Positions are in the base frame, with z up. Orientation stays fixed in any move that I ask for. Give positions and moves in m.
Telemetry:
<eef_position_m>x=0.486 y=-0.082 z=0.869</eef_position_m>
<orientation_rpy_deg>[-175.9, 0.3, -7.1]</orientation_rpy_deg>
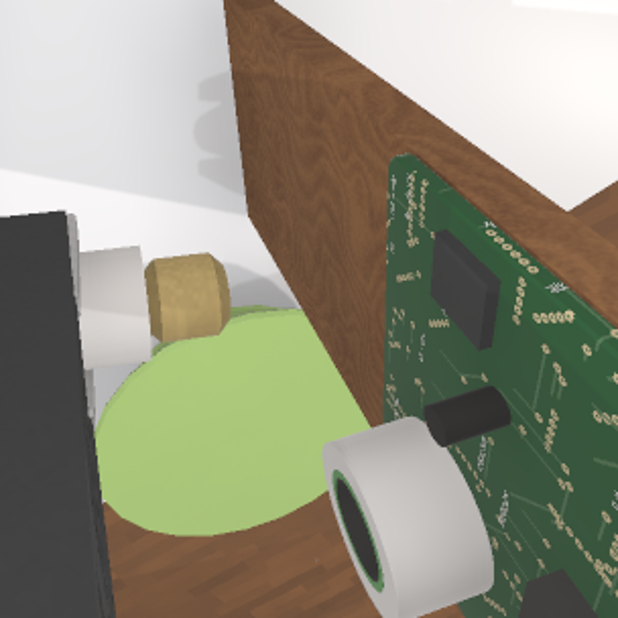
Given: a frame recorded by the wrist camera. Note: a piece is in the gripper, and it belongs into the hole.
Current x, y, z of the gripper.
x=0.486 y=-0.082 z=0.869

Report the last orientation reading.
[-175.9, 0.3, -7.1]

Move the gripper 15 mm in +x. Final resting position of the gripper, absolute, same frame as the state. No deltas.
x=0.501 y=-0.082 z=0.869
